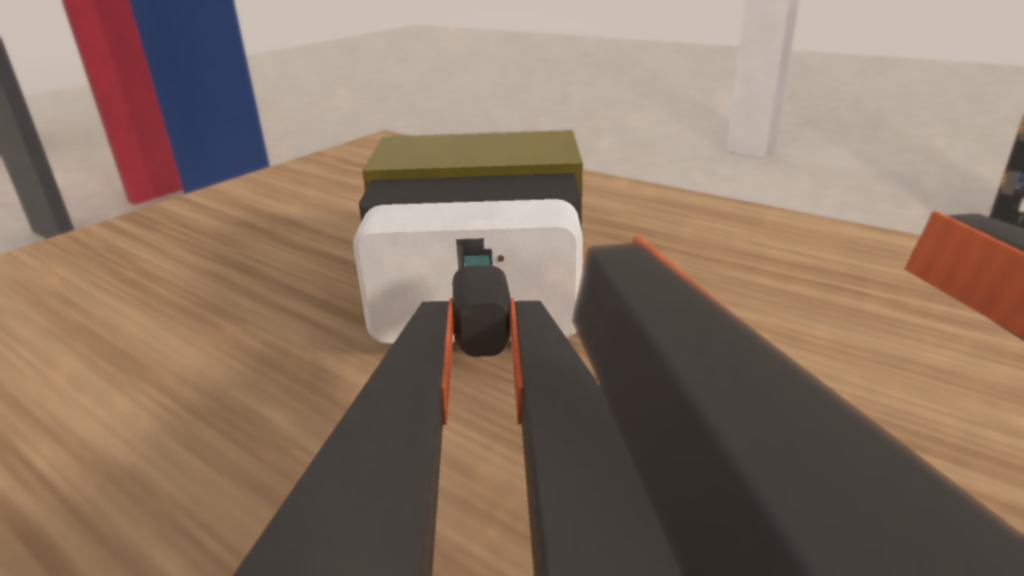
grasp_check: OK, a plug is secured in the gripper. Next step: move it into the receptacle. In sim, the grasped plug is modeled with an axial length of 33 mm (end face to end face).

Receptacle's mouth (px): [471, 259]
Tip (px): [476, 275]
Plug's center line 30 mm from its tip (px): [482, 325]
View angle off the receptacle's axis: 26.3°
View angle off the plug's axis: 22.9°
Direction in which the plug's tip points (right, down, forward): [-0.09, -0.41, 0.91]
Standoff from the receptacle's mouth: 11 mm
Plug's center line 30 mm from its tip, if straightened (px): [470, 334]
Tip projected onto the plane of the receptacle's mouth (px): [478, 257]

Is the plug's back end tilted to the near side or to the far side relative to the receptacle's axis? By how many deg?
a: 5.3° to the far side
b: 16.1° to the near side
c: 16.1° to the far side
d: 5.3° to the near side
d

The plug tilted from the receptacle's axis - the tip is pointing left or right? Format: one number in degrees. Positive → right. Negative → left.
-4.9

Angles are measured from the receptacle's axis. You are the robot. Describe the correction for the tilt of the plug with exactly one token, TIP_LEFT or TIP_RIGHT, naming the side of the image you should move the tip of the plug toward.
TIP_RIGHT
